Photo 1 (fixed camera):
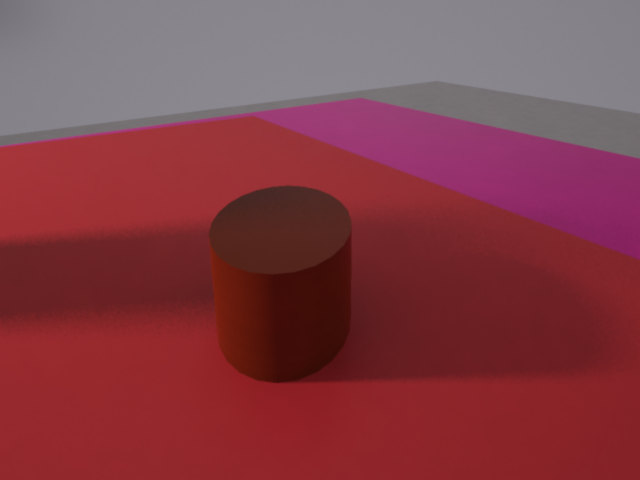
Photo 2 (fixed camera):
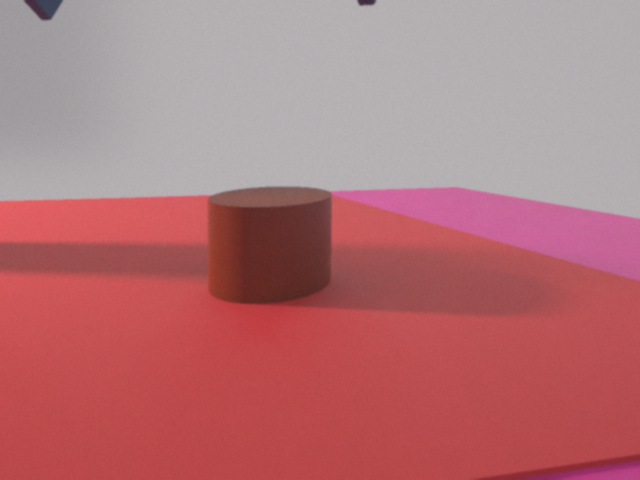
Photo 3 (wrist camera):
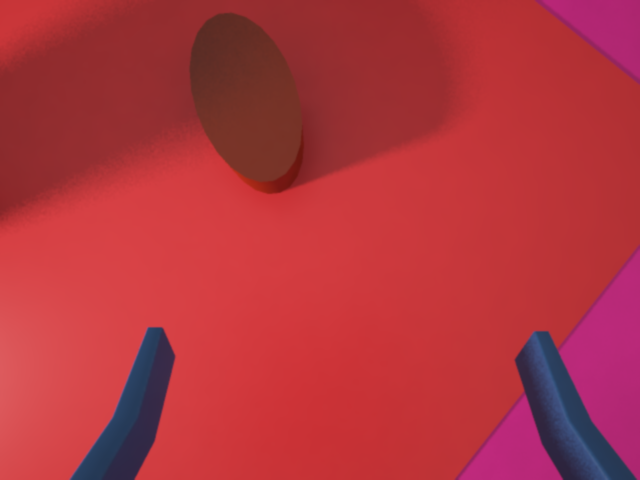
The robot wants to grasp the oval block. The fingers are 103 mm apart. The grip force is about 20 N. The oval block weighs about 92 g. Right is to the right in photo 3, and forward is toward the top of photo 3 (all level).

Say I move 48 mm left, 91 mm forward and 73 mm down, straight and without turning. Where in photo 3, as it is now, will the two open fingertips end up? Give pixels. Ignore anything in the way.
[120, 114] and [343, 118]

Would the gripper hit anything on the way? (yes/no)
no

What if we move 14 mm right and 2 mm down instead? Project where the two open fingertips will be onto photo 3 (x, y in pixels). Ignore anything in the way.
[219, 341] and [566, 344]

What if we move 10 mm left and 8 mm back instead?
[133, 370] and [489, 373]

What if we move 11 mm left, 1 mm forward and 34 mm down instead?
[170, 322] and [450, 325]

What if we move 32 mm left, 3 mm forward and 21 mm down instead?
[95, 324] and [401, 327]
